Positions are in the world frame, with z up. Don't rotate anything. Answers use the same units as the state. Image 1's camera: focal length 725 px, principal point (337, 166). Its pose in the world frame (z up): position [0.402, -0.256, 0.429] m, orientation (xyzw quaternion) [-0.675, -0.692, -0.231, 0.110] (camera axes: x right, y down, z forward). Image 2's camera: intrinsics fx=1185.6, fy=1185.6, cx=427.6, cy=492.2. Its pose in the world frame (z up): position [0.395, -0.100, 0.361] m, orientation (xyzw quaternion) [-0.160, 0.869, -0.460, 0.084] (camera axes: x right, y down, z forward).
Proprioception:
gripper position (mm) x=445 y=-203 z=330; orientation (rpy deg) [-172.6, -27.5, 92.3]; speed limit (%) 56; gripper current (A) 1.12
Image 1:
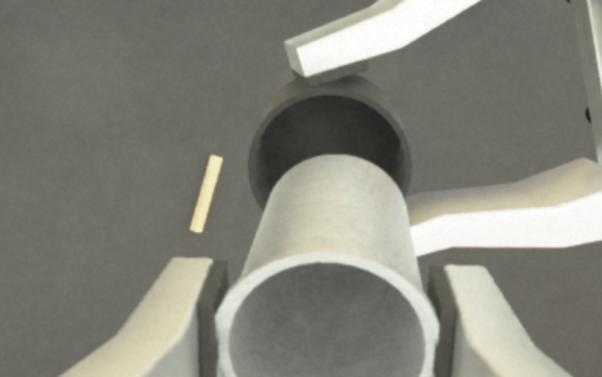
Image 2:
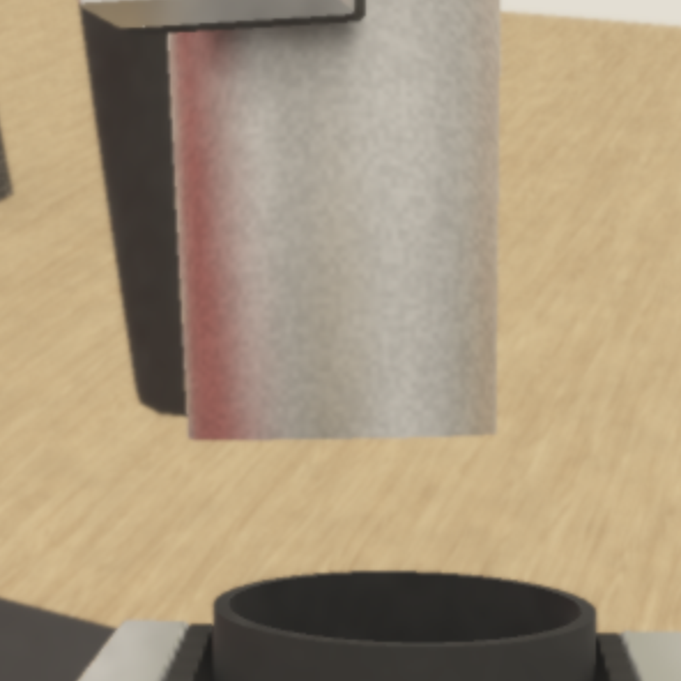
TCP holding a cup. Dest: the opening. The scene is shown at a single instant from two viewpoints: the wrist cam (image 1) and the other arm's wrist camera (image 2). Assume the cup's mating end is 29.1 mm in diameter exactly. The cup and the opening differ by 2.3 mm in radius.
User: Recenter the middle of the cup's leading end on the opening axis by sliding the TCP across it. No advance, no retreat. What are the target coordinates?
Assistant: x=439 y=-205 z=330
